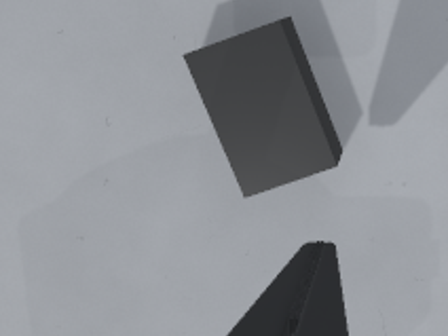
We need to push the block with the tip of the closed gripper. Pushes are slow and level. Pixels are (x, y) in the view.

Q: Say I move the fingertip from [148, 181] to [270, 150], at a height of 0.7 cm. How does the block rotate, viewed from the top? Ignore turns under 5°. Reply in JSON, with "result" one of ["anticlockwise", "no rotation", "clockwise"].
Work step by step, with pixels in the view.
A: In the view, it goes mostly right.
The center of mass is at [267, 105].
The push's line passes below the center of mass.
Pushing right, below the center of mass, turns it counterclockwise.
Answer: {"result": "anticlockwise"}
